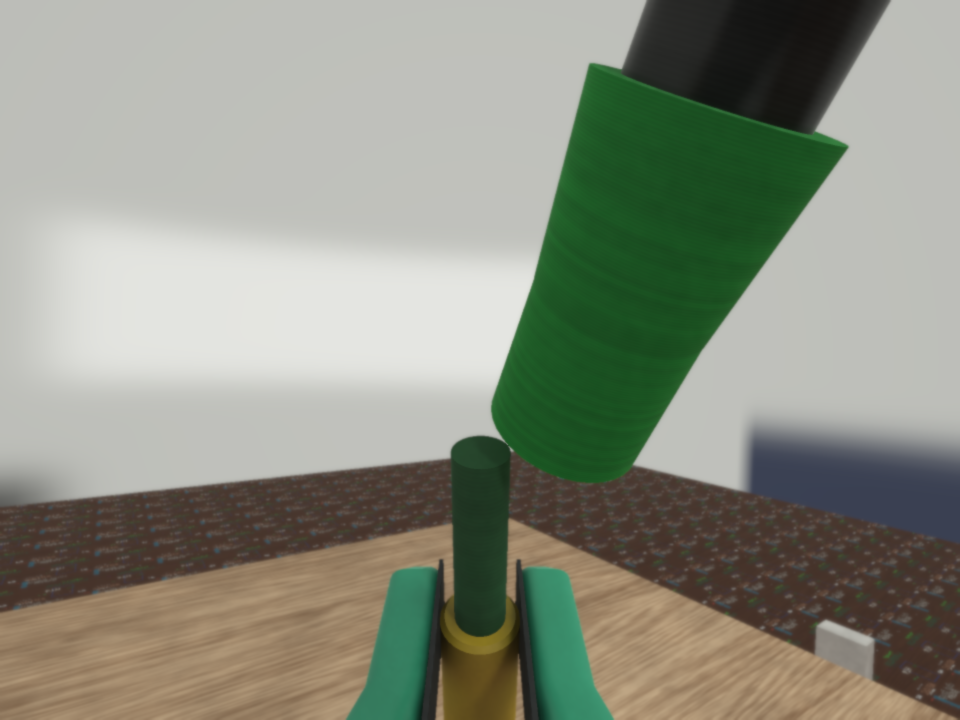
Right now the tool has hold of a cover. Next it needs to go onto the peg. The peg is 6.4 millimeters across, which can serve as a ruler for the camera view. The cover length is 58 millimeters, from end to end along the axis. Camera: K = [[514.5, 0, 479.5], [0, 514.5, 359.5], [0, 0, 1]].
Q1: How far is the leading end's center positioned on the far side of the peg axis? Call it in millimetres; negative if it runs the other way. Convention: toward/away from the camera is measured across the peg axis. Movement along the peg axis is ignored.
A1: 1.9
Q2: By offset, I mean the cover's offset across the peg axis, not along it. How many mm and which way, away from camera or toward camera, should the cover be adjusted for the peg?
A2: 1.9 mm toward the camera.
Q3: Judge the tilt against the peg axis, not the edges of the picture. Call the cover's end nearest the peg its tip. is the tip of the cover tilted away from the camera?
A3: yes
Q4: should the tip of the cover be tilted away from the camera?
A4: no
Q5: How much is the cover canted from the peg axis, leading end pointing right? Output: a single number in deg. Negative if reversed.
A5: -15
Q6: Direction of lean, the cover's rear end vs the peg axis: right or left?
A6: Right
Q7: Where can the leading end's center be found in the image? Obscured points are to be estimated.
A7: [563, 425]
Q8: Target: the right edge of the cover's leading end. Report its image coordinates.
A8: [634, 444]
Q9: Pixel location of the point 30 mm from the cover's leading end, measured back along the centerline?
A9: [700, 130]
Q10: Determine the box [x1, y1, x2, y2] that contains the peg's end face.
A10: [450, 435, 510, 469]
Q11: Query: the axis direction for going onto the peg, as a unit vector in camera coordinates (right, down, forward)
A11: [0.00, 0.92, 0.39]
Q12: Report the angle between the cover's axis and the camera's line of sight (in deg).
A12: 53°
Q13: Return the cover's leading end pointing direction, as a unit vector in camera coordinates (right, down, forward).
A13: [-0.24, 0.79, 0.56]
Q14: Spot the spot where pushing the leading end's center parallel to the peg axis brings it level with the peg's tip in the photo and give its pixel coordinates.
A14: [561, 446]
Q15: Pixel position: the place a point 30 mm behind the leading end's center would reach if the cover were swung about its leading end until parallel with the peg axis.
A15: [587, 111]
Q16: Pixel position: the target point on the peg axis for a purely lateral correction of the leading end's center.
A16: [480, 430]
